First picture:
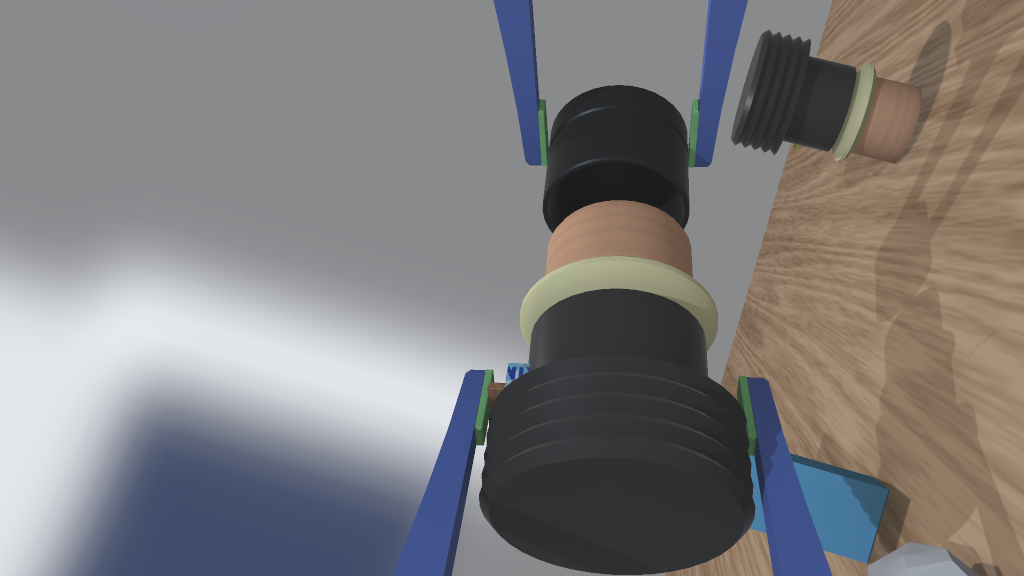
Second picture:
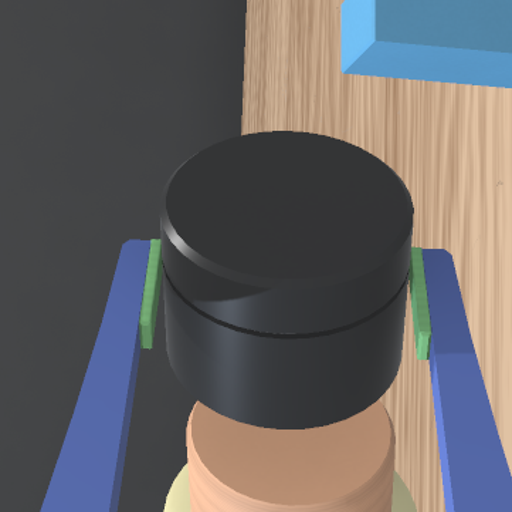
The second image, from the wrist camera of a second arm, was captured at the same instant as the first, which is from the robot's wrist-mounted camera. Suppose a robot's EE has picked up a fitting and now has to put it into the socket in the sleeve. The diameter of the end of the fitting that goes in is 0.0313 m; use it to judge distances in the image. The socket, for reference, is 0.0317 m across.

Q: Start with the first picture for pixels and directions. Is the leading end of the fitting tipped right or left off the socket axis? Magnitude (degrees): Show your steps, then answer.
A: Leading end at [619, 249]
50 mm back along its center line: [615, 446]
If it were straight, that would be at [611, 448]
The difference has a component of 4.2 px right
At about 5.43 px/mm, that's 4.2 / 5.43 = 0.8 mm
Its tail end leans asin(0.8 / 50) = 1° that way, so its leading end points left
So: Left, 1°

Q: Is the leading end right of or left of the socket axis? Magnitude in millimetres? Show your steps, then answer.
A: Leading end at [619, 249], socket at [615, 212]
Gap along the axis ≈ 14.1 mm
Pushed straight in, it lands at [620, 203]
Its miss has a component of 5.1 px right
Scale that way ≈ 4.34 px/mm
Offset = 5.1 / 4.34 = 1.2 mm
So: Right, 1.2 mm

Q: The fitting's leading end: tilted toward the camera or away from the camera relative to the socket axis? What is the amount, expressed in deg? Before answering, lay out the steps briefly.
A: Leading end at [619, 249]
50 mm back along its center line: [615, 446]
If it were straight, that would be at [611, 448]
The difference has a component of 2.5 px toward the camera
At about 2.71 px/mm, that's 2.5 / 2.71 = 0.9 mm
Its tail end leans asin(0.9 / 50) = 1° that way, so its leading end points away from the camera
So: Away, 1°

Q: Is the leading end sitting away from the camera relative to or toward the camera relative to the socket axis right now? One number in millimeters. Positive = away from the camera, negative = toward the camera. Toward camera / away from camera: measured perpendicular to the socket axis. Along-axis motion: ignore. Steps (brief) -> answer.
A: The first picture: leading end at [619, 249], socket at [615, 212]
The second picture: leading end at [289, 426], socket at [283, 342]
Let g be the gap along the axis, d the offset away from the first picture's camera, and s the offset to the right in the first picture
s ≈ 1.2 mm
In the first picture it looks 7.9 mm out along the axis: 0.71 g + 0.7 d = 7.9
In the second picture it looks 12.3 mm out along the axis: 0.72 g - 0.69 d - 0.01 s = 12.3
Solving: g = 14.2 mm, d = -3.1 mm
So: -3.1
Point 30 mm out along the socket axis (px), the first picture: [610, 314]
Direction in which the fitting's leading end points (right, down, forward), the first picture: [0.09, -0.76, 0.65]
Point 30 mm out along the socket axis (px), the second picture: [280, 480]
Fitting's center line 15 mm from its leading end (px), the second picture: [289, 494]
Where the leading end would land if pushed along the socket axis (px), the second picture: [291, 357]

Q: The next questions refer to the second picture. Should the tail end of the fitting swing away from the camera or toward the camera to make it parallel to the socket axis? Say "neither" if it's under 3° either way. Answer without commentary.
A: neither

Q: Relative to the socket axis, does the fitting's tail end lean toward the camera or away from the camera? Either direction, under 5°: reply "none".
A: none
